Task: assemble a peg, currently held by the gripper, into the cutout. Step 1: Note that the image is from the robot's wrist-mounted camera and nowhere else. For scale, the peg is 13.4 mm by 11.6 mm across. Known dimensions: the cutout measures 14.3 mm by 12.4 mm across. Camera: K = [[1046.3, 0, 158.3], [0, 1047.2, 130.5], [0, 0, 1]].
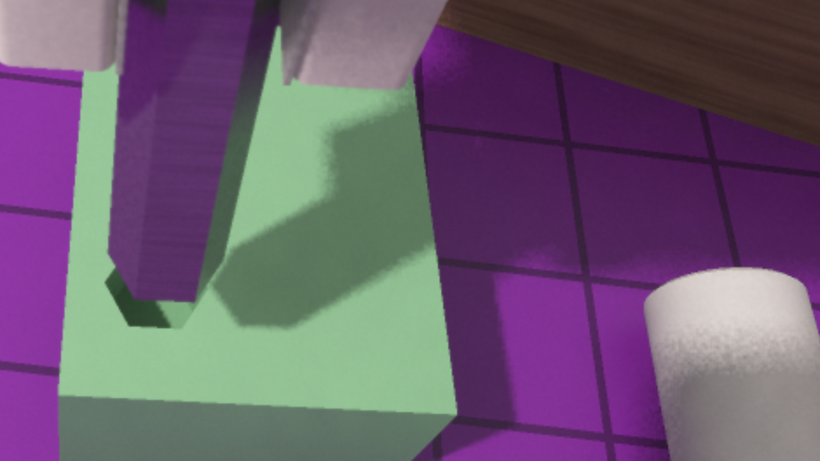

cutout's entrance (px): (156, 285)
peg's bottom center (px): (165, 256)
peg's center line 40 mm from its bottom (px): (202, 7)
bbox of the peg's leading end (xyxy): [110, 213, 220, 302]
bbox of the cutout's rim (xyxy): [107, 243, 205, 328]
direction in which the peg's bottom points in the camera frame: [-0.07, 0.62, 0.78]
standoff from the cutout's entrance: 2.3 cm
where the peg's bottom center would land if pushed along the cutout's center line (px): (152, 332)

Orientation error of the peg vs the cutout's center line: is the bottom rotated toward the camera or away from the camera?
toward

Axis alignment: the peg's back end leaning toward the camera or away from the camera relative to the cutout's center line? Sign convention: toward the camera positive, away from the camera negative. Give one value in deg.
-6

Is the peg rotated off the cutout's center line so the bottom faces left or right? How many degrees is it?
right, 1°

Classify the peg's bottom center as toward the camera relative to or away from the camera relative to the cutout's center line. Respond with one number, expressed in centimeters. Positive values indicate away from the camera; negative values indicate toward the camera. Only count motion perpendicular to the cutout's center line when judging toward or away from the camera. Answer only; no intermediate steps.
-0.7

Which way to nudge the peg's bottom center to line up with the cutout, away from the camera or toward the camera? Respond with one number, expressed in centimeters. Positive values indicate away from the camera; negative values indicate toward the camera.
0.7
